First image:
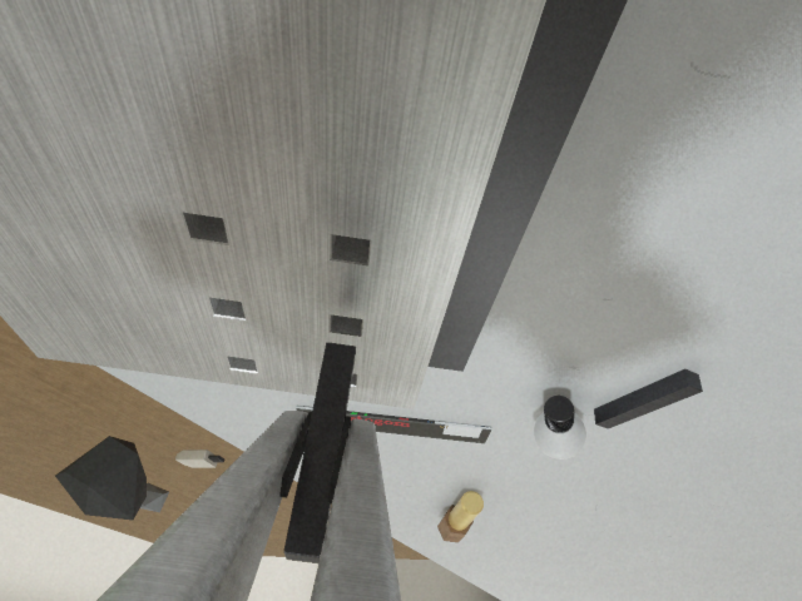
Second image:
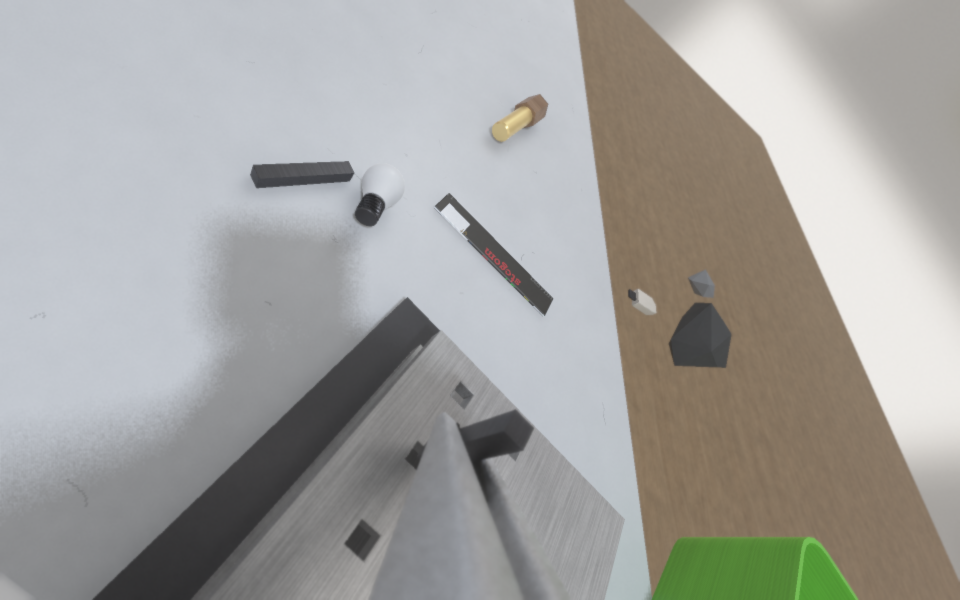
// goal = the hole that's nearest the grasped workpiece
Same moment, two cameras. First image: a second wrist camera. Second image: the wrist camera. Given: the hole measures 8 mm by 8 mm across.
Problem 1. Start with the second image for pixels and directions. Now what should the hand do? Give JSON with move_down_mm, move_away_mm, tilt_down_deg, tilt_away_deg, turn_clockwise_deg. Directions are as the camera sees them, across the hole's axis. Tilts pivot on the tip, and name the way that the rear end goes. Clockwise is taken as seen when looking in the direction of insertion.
{"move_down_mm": -0.2, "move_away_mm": 0.2, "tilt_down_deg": 0, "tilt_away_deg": 0, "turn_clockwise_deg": 0}
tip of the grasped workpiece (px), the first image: (341, 350)
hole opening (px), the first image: (345, 325)
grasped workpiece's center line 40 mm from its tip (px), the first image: (310, 518)
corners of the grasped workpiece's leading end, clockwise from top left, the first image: (326, 341), (356, 345), (355, 359), (326, 355)
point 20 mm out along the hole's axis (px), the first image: (332, 397)
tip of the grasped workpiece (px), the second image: (429, 455)
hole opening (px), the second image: (420, 457)
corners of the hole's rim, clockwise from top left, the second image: (418, 440), (434, 455), (421, 474), (405, 459)
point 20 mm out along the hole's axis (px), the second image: (449, 448)
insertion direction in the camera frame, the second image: [-0.57, 0.40, 0.72]
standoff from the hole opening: 7.5 mm
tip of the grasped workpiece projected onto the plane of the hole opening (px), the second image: (419, 457)
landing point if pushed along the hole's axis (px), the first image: (345, 325)
